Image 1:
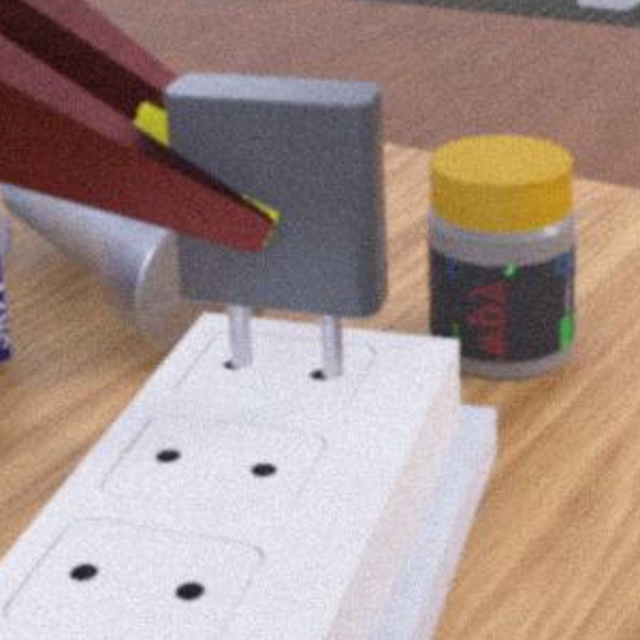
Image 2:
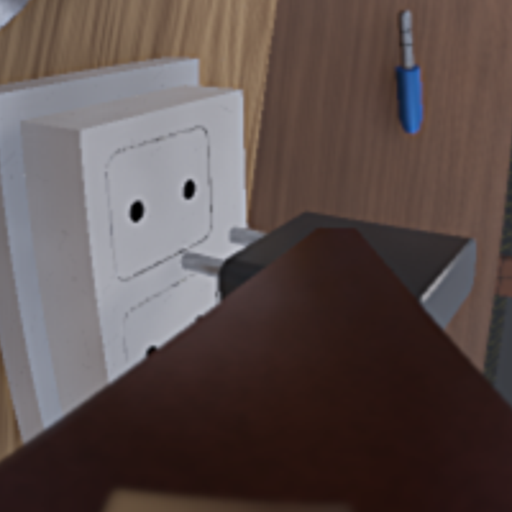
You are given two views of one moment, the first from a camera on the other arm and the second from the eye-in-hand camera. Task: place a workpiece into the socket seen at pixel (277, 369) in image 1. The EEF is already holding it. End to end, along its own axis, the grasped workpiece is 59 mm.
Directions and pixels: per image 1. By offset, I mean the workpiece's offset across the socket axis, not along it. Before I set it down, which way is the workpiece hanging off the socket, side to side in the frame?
Right
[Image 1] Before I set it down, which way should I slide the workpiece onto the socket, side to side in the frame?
Left
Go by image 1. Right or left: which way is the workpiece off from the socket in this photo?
It's off to the right.
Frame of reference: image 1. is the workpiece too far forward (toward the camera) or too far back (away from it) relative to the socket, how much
too far forward, 13.8 mm
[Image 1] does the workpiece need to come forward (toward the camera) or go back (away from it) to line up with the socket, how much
back, 13.8 mm
